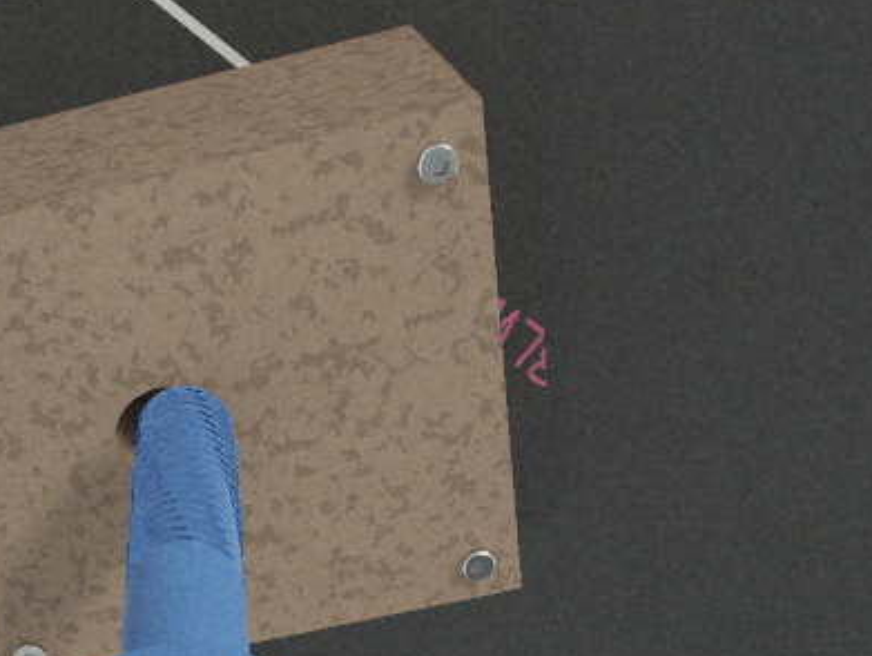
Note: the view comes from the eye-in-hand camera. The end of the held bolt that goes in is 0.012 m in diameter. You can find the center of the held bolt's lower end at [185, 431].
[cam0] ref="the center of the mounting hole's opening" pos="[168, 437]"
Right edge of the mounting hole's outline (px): [221, 434]
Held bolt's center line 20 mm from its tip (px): [185, 511]
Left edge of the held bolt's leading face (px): [136, 433]
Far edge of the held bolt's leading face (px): [187, 474]
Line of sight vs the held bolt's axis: 25 deg
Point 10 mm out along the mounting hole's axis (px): [169, 473]
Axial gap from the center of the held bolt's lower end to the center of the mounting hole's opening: 6.8 mm
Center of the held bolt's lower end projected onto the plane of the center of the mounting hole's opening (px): [183, 407]
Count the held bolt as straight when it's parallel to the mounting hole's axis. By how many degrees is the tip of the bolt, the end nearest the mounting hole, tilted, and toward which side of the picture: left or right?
2° to the right
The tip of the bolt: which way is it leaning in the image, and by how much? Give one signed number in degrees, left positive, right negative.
-2°
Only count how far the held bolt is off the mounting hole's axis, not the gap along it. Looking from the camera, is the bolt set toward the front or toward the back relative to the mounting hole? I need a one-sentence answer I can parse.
It is set toward the front.
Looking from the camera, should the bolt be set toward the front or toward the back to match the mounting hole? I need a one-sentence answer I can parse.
It should be set toward the back.
